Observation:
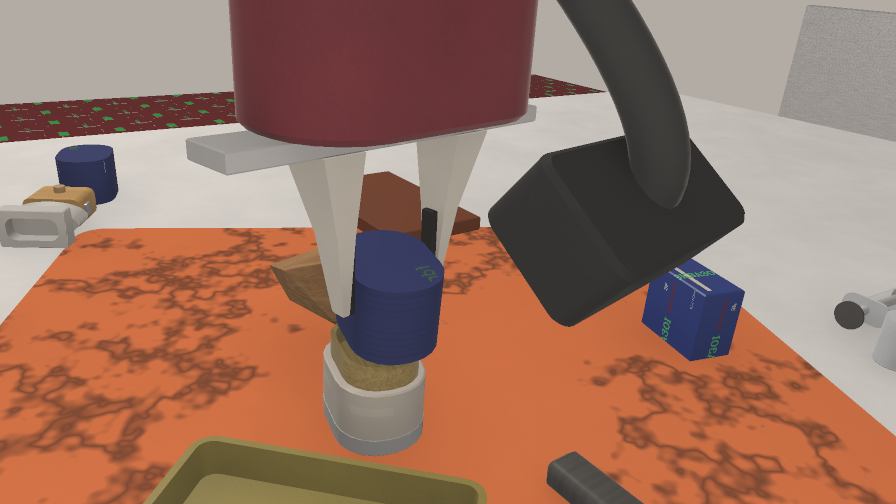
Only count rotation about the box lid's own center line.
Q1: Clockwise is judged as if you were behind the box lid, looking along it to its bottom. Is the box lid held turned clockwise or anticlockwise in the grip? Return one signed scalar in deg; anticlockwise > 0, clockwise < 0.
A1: -21.3

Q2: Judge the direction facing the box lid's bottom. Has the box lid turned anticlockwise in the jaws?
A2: Yes

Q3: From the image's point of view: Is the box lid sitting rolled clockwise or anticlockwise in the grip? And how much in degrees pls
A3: Clockwise, 21.3°

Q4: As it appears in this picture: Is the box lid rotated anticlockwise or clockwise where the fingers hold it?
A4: Clockwise
